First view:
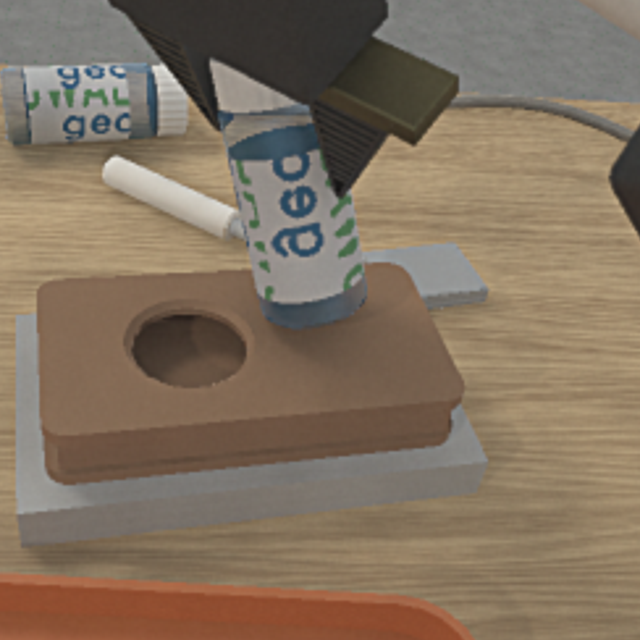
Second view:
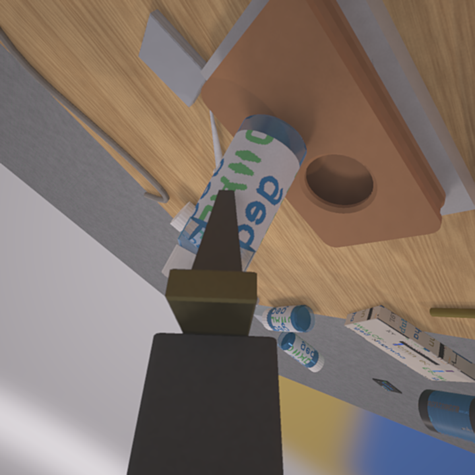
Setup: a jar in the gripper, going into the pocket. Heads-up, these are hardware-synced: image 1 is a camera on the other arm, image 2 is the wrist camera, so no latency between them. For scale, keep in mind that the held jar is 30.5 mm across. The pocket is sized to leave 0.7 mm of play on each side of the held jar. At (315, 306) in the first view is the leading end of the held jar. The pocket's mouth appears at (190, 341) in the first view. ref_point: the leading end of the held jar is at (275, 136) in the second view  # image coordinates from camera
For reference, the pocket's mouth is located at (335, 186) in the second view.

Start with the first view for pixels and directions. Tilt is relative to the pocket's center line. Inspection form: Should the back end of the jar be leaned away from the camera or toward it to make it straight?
The back end should be leaned 14° toward the camera.
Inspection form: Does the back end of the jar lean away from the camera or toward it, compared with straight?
The back end leans 14° away from the camera.
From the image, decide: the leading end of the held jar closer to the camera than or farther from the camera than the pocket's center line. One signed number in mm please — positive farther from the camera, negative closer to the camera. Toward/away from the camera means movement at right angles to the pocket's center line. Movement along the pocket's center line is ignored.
15
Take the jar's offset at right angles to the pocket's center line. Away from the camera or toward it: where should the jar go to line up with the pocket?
Toward it
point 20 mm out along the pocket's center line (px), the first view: (193, 284)
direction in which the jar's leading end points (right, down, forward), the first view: [0.18, 0.88, 0.45]
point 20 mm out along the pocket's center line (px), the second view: (321, 215)
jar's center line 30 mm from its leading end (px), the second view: (243, 196)
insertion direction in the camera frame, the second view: [0.47, -0.74, 0.48]
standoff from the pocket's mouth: 5 mm
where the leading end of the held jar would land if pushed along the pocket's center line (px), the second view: (280, 129)
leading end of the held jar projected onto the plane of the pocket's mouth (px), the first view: (313, 320)
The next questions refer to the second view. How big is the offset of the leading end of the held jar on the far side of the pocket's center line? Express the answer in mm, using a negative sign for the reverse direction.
-13
